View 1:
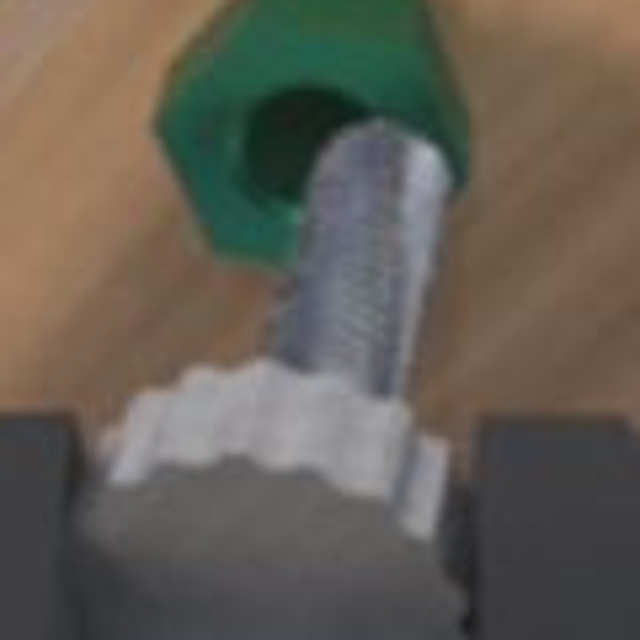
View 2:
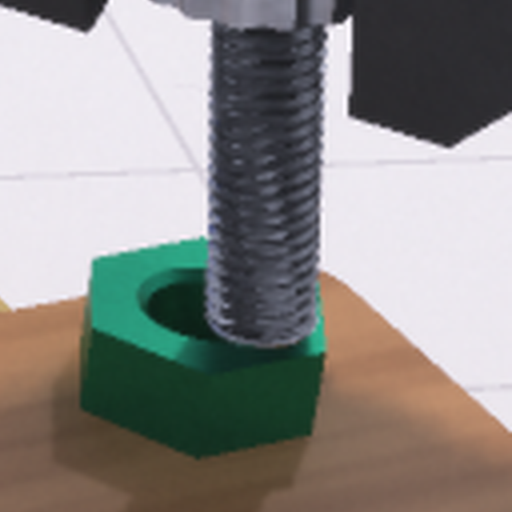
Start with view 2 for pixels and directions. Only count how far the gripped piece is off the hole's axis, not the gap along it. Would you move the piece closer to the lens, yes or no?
No
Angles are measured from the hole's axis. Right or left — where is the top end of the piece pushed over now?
It is pushed over to the left.
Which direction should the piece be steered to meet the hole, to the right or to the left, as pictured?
It should be steered to the left.
